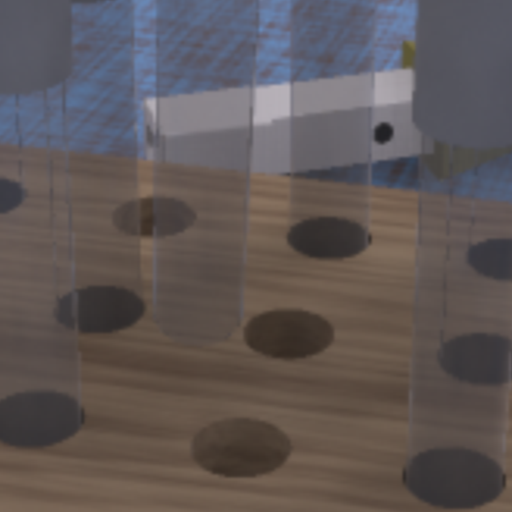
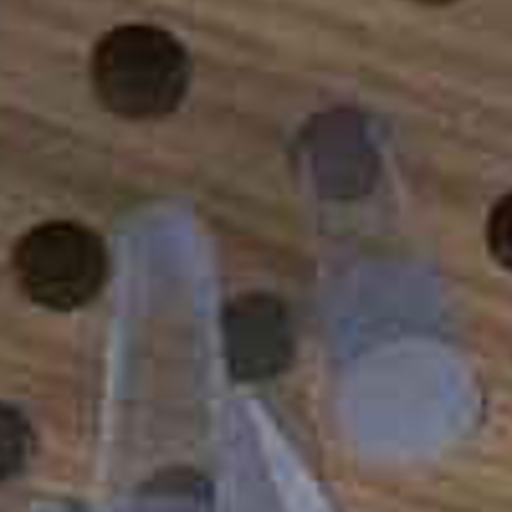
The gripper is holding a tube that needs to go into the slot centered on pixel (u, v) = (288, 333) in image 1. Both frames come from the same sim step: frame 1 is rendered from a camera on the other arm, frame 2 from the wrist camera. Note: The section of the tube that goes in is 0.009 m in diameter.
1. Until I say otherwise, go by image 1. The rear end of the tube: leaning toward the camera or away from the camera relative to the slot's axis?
toward
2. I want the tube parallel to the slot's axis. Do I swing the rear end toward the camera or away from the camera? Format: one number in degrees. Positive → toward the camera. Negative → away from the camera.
-8
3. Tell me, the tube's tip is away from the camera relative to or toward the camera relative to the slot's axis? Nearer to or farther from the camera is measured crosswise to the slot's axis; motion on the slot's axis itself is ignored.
toward
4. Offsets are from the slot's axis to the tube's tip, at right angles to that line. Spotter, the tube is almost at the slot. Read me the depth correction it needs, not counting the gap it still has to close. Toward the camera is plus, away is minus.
-5.8 mm
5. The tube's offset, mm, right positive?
-9.2 mm
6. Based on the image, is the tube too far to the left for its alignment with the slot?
Yes
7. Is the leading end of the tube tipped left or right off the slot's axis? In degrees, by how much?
left, 3°
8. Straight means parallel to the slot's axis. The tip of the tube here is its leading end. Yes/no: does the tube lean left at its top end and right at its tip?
no
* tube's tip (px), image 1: [197, 319]
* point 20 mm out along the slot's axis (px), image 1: [290, 161]
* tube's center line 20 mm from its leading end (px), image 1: [203, 154]
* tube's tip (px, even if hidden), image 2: [166, 245]
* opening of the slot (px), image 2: [60, 265]
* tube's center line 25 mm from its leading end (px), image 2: [165, 321]
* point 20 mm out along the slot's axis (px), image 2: [56, 357]
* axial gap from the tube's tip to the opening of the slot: 5.4 mm
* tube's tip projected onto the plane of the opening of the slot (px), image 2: [165, 222]
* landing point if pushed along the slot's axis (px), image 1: [198, 365]
